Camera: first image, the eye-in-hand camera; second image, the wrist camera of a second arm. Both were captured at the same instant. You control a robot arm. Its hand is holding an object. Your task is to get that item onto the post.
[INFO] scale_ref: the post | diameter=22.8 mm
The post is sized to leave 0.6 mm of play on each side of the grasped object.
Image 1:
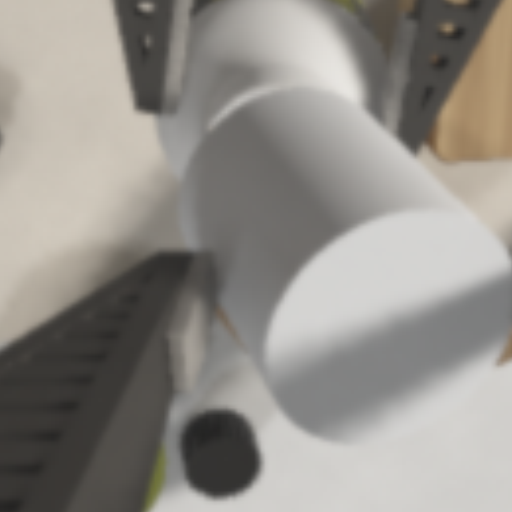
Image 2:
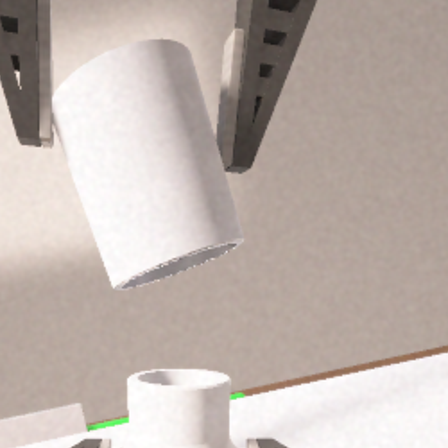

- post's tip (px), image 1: (280, 165)
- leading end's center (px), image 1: (288, 194)
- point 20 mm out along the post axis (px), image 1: (282, 216)
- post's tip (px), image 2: (179, 377)
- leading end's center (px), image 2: (178, 266)
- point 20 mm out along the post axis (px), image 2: (179, 280)
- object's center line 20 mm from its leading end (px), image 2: (143, 158)
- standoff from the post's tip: 22.5 mm
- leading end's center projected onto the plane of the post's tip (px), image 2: (178, 380)
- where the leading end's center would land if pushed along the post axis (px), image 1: (285, 138)
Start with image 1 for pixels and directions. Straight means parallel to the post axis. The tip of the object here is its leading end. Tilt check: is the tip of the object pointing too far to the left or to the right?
left
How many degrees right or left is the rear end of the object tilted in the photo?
18° right.
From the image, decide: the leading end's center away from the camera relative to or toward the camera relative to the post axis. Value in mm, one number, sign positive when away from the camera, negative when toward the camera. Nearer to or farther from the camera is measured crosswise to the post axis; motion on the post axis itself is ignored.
-3.8
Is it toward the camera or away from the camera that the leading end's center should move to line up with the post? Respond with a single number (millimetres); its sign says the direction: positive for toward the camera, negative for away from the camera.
-3.8
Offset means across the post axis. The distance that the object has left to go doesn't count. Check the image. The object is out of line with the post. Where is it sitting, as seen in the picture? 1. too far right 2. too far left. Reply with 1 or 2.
1
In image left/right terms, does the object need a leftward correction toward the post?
Yes
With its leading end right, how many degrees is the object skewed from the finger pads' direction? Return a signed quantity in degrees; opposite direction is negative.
-22
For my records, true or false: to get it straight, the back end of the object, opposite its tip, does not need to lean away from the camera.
True
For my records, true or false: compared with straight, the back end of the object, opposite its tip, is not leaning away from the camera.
False
